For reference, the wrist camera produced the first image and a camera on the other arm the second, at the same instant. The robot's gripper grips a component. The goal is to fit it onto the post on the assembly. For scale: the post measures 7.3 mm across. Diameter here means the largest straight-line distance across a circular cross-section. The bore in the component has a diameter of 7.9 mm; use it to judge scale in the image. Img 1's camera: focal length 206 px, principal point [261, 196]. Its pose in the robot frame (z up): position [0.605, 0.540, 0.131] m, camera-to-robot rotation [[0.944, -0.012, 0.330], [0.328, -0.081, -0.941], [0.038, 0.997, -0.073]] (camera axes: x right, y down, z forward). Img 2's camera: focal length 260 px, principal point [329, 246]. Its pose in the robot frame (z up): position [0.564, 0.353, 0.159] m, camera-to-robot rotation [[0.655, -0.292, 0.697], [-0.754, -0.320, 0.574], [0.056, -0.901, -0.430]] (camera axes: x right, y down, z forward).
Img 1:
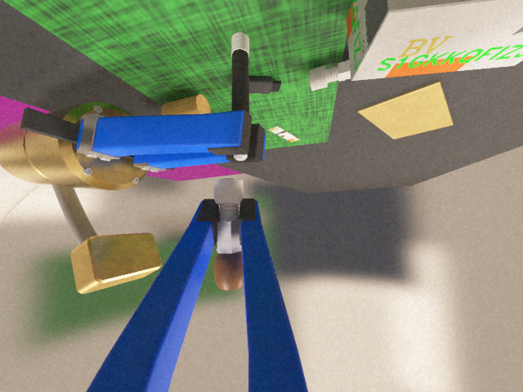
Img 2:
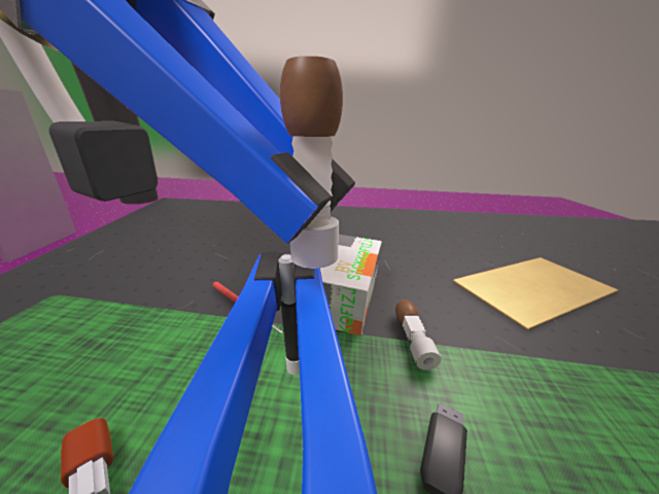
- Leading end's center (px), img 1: [228, 181]
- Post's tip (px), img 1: [240, 159]
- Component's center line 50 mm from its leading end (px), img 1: [230, 264]
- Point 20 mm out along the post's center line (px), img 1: [240, 196]
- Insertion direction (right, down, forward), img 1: [-0.01, -0.99, 0.13]
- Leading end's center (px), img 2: [314, 257]
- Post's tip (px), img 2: [286, 256]
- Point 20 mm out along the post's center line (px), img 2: [282, 214]
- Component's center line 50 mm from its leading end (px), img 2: [311, 110]
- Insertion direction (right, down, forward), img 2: [0.00, 0.90, 0.43]
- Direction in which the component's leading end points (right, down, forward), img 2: [-0.01, 0.91, 0.41]
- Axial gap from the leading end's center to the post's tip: 8 mm
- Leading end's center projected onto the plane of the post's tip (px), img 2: [315, 275]
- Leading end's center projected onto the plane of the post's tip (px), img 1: [228, 168]

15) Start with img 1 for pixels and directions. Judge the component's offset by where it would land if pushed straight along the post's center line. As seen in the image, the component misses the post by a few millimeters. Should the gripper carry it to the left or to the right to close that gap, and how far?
To the right, 7 mm

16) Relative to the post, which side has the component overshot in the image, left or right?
Left

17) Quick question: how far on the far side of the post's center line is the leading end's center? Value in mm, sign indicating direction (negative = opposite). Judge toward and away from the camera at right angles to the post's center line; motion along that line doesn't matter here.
+20

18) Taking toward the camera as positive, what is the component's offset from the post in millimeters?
-20 mm
